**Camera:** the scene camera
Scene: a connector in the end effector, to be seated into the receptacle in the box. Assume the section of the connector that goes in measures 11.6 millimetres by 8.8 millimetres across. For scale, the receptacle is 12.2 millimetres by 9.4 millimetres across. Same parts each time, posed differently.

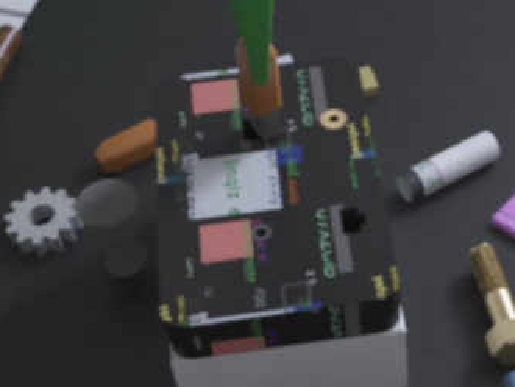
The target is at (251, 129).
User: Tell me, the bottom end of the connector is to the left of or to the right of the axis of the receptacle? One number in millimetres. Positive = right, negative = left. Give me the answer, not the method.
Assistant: 5.4
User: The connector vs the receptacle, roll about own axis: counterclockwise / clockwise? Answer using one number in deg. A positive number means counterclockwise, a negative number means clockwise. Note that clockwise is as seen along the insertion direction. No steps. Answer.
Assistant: 22
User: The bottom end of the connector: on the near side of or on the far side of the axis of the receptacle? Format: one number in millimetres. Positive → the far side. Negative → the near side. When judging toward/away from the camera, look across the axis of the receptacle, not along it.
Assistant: -1.5
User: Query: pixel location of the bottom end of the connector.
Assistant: (264, 128)
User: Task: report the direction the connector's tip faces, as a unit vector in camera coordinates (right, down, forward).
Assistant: [0.00, 0.63, 0.78]
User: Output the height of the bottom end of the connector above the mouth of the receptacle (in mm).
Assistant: 0.7 mm

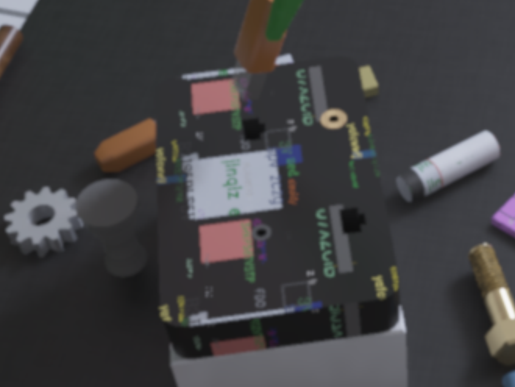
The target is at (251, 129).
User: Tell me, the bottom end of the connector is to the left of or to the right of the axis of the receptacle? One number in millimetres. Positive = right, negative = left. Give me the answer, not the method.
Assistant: 0.1
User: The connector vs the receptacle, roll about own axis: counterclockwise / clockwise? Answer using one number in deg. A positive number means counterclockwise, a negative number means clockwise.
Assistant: 20
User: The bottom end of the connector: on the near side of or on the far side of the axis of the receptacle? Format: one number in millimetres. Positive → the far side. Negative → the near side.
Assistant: 0.2
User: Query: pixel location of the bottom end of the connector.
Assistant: (244, 90)
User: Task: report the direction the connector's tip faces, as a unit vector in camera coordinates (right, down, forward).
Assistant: [-0.32, 0.65, 0.69]
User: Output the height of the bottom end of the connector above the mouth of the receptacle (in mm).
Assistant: 21.7 mm

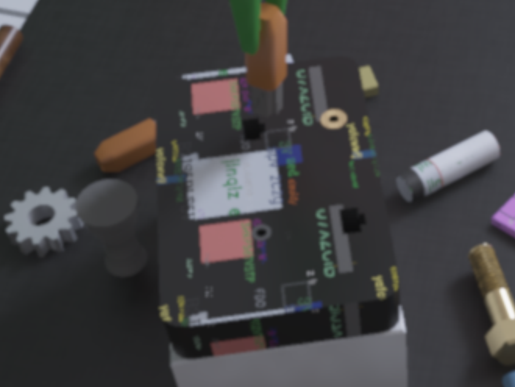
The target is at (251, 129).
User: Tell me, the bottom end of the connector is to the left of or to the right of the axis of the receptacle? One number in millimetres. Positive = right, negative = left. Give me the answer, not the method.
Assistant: 7.8
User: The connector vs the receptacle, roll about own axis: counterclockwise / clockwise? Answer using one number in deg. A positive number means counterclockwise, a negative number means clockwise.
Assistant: -31
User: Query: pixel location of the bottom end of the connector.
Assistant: (267, 106)
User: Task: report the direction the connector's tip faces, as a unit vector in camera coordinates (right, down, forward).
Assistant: [-0.06, 0.66, 0.75]
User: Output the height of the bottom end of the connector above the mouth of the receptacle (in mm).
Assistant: 11.3 mm

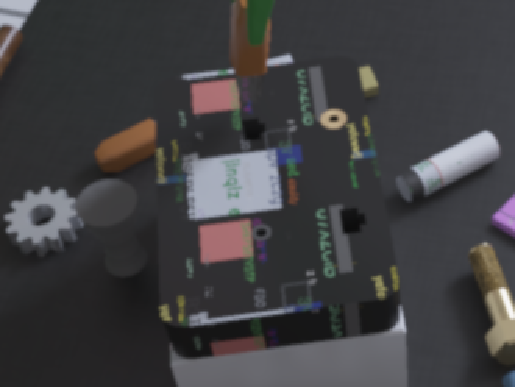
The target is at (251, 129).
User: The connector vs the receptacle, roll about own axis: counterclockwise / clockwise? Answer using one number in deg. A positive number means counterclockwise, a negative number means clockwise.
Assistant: 8
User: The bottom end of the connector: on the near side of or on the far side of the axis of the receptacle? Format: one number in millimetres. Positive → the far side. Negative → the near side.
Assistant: 9.0
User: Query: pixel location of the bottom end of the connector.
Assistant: (246, 93)
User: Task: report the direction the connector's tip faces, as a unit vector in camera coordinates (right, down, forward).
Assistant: [-0.13, 0.63, 0.77]
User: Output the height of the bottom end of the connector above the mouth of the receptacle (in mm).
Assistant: 11.7 mm

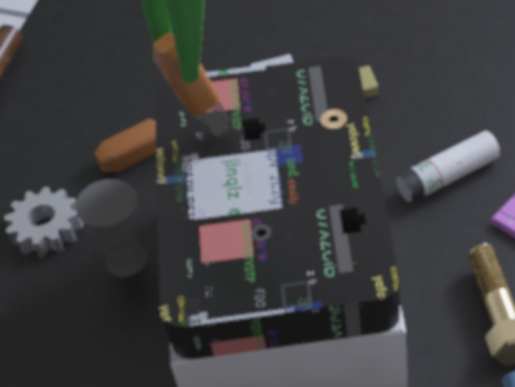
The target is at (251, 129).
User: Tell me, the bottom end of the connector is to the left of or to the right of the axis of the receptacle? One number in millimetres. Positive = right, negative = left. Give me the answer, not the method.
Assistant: -13.1
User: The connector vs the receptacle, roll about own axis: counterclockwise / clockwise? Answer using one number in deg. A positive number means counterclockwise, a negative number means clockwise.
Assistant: 29
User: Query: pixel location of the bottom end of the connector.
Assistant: (216, 125)
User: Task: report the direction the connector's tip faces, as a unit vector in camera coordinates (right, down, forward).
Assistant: [0.28, 0.56, 0.78]
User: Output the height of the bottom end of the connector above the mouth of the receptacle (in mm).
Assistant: 5.3 mm

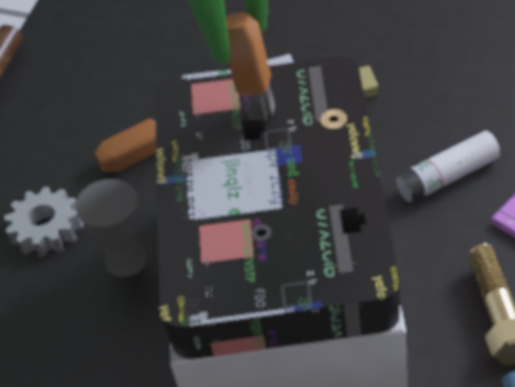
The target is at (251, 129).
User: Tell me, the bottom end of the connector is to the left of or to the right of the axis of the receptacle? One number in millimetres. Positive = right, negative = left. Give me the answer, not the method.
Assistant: 5.1
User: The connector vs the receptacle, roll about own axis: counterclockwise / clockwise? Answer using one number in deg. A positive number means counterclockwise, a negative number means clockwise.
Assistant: -14
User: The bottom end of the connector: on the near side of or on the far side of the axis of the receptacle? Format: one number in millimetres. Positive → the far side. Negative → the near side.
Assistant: 9.2
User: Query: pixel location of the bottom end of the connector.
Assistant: (260, 110)
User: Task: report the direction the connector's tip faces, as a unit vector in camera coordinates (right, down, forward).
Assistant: [0.11, 0.64, 0.76]
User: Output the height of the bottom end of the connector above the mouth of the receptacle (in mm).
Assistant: 0.5 mm

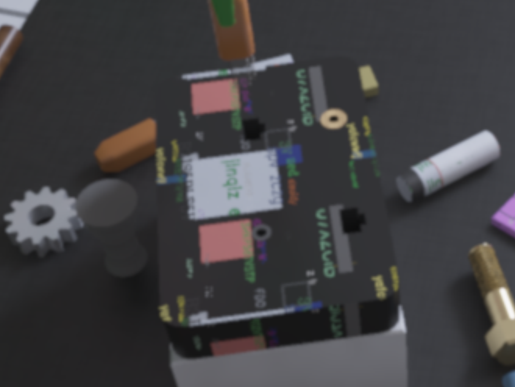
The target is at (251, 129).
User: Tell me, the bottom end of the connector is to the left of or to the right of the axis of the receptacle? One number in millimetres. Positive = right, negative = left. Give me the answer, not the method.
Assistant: 0.0
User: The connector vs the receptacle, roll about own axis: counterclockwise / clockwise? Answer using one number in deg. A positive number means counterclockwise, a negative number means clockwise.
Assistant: 0
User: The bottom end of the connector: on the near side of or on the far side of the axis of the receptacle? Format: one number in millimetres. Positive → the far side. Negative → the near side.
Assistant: 0.0
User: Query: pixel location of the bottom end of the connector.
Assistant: (241, 77)
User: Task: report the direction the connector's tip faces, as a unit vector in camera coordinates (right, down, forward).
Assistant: [0.04, 0.62, 0.78]
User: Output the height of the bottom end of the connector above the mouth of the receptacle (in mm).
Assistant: 29.0 mm

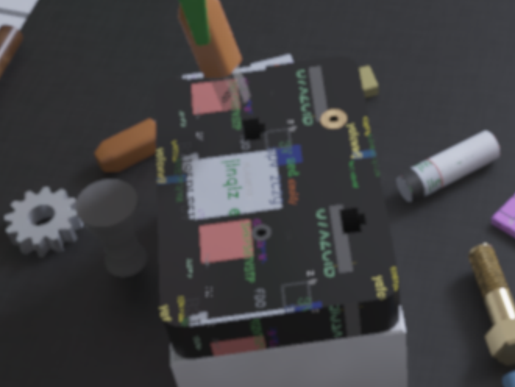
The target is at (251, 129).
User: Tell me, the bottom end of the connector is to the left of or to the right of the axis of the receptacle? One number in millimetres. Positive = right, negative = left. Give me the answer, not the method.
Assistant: -3.8
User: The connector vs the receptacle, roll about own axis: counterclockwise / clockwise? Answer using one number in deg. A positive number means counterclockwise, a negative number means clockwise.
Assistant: -27
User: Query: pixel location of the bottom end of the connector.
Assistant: (235, 100)
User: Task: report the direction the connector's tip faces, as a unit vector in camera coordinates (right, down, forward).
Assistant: [0.26, 0.75, 0.60]
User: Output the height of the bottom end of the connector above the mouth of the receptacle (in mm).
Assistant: 16.8 mm
